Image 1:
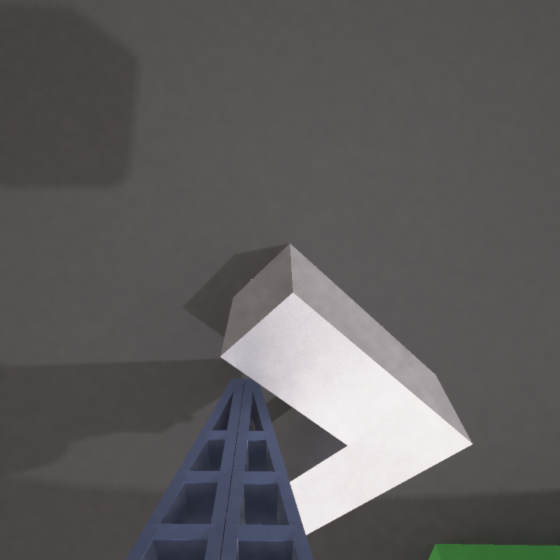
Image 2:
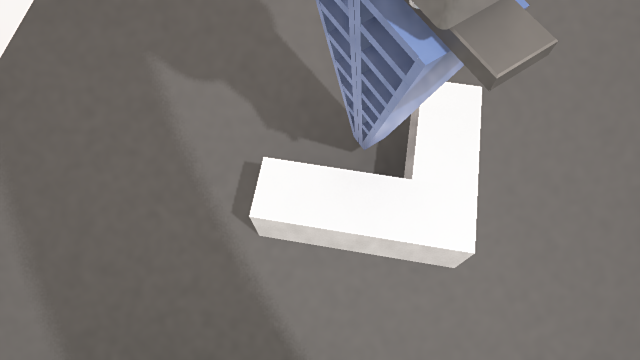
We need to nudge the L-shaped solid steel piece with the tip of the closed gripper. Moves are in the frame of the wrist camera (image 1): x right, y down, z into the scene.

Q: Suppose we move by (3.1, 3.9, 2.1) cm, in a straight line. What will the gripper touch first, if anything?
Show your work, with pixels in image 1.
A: Path of the gripper's tip: (245, 391) to (327, 471)
Height above the table: 1.2 cm to 1.2 cm
After 1.5 cm, a finger hits the L-shaped solid steel piece at (296, 478).
Answer: The L-shaped solid steel piece
